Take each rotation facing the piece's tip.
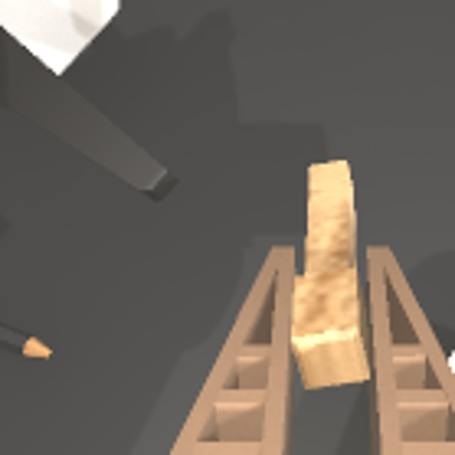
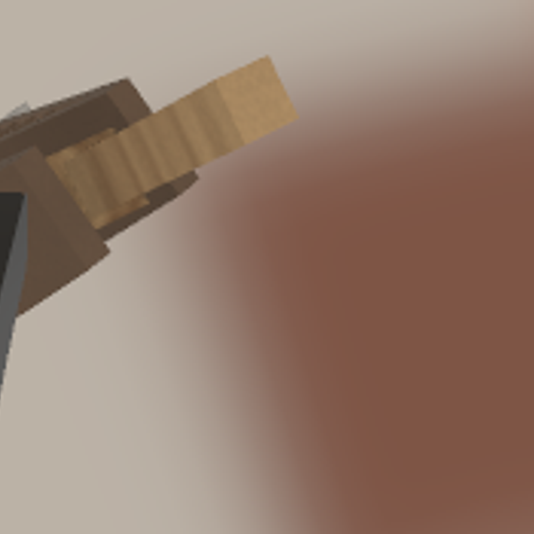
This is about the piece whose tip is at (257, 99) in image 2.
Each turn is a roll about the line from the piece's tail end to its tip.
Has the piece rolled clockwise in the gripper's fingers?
Yes
